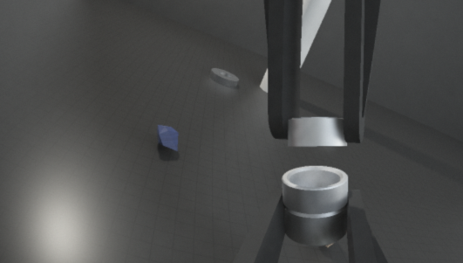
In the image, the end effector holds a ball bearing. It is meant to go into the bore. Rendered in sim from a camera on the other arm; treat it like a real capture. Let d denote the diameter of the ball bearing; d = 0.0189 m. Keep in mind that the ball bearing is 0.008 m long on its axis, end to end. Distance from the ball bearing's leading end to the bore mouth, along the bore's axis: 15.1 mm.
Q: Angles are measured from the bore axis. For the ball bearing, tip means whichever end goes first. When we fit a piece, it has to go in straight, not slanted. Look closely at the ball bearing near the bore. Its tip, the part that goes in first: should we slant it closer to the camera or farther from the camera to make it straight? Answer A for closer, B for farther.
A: B
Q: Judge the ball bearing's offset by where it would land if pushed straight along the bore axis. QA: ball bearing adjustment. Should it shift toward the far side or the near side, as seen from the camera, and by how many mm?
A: Far side, 13 mm
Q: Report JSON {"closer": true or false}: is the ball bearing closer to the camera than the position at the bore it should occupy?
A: {"closer": true}
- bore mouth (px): [314, 176]
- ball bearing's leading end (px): [317, 146]
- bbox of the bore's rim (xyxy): [289, 167, 340, 186]
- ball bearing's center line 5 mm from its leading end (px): [317, 130]
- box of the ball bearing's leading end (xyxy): [288, 145, 346, 146]
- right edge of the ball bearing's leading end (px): [346, 145]
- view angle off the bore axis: 69 degrees
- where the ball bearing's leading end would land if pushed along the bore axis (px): [318, 189]
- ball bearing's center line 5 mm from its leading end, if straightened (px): [317, 130]
